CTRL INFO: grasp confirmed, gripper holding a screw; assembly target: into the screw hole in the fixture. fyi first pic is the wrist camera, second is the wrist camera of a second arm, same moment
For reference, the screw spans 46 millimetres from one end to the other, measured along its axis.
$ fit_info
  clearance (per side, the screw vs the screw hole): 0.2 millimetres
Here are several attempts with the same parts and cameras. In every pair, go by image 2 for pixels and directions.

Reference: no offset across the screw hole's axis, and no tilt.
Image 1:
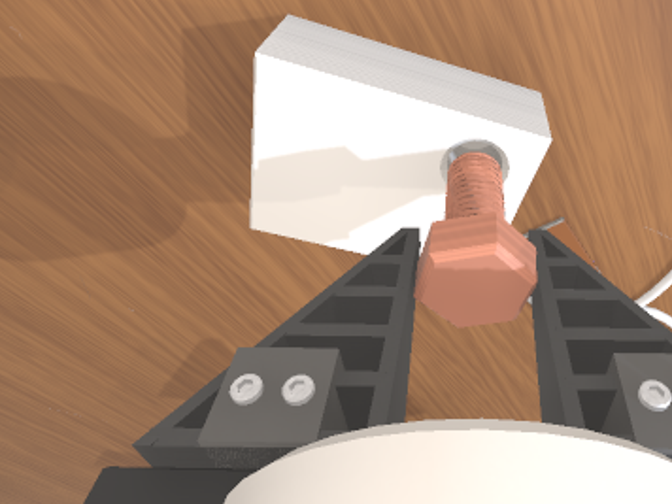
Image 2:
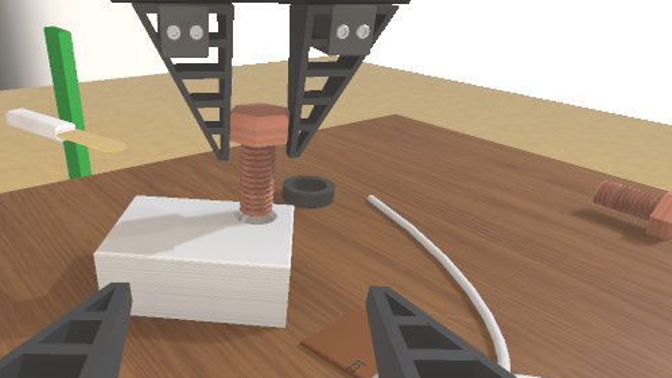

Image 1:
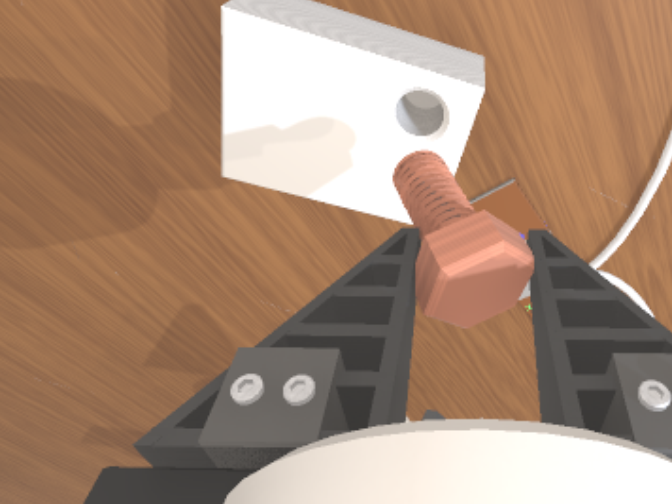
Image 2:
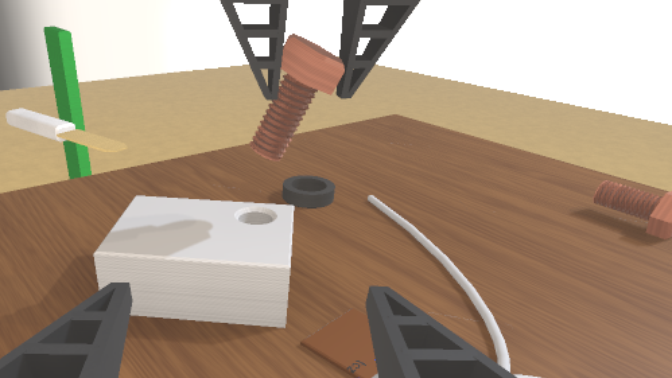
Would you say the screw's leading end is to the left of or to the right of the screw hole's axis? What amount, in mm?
3 mm right
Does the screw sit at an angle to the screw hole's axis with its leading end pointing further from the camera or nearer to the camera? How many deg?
1° further
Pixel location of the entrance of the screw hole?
x=255, y=215

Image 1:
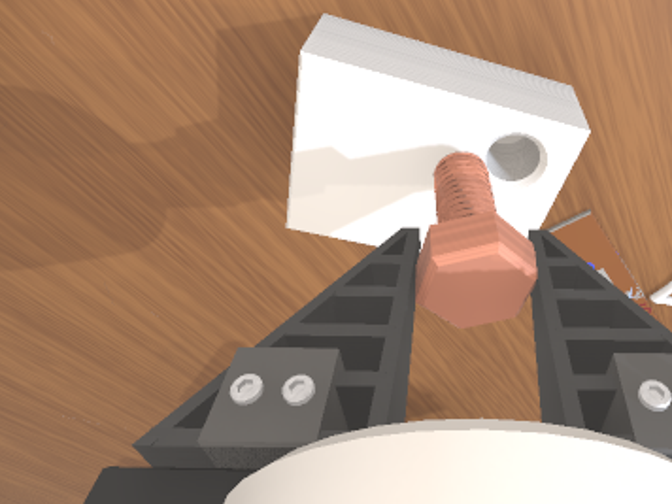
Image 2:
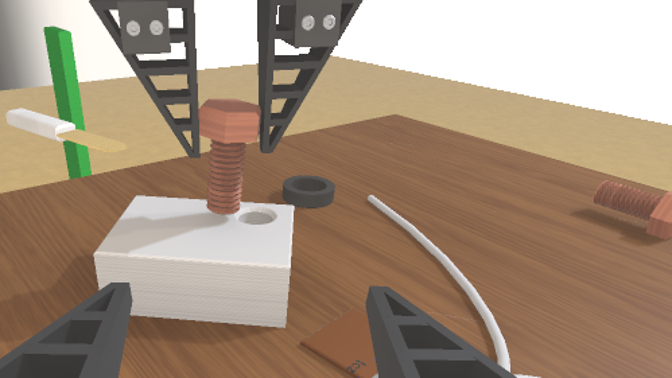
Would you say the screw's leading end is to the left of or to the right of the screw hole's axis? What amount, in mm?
15 mm left
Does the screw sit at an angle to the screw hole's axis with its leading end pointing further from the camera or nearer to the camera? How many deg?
1° nearer
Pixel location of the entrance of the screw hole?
x=255, y=215

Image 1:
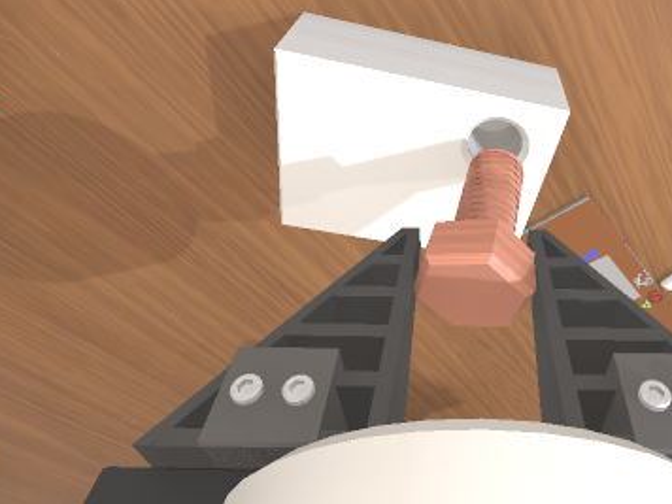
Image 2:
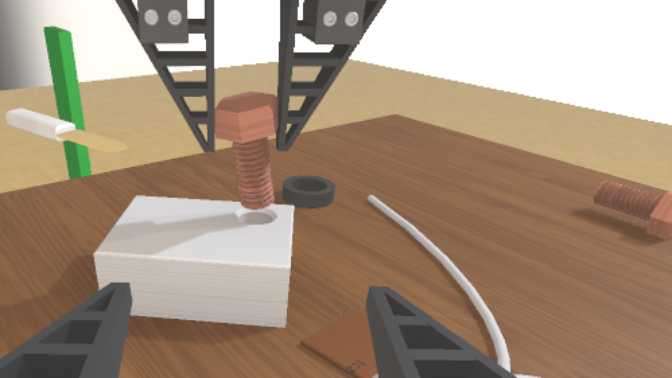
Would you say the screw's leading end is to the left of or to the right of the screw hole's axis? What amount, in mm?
1 mm right
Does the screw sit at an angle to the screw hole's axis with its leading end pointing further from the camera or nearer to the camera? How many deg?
6° further
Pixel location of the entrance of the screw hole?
x=255, y=215

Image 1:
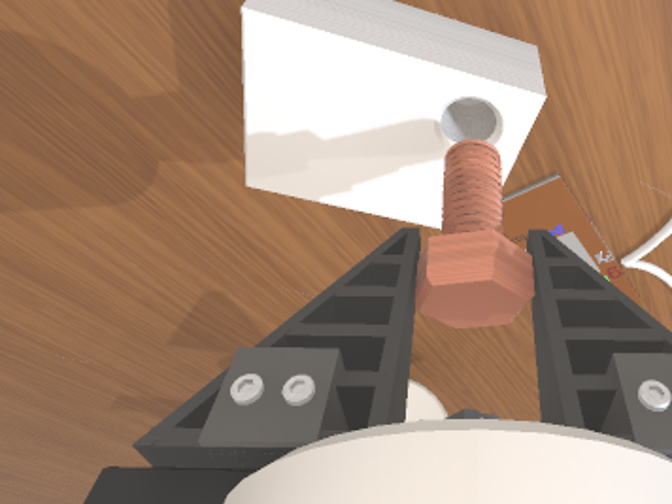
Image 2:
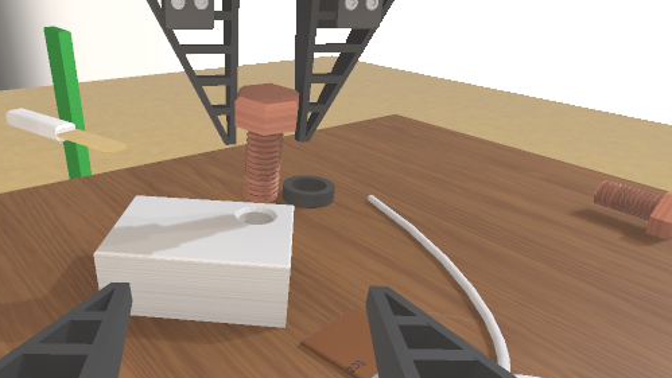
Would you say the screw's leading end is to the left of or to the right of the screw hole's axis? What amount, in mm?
2 mm right
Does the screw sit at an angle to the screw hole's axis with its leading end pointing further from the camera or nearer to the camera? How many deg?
7° further
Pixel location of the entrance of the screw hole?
x=255, y=215

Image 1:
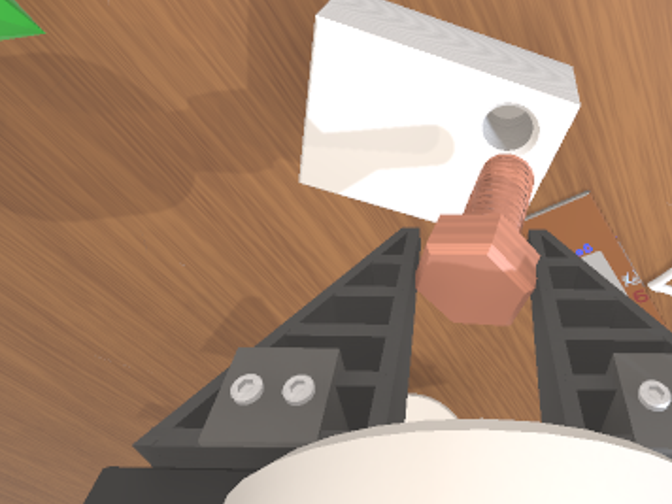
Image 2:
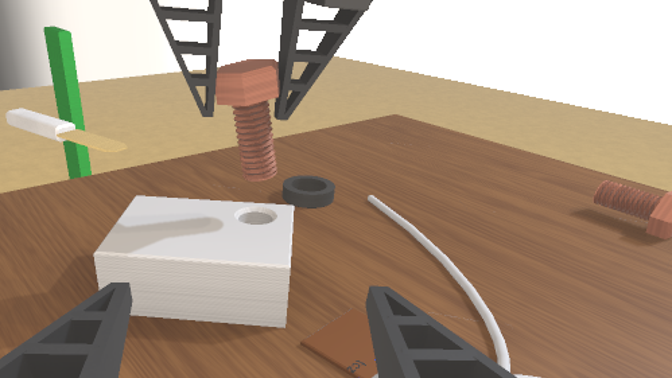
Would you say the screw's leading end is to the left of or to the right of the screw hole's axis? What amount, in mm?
1 mm right
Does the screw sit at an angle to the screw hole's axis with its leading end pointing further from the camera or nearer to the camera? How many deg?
2° further
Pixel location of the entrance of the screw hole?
x=255, y=215
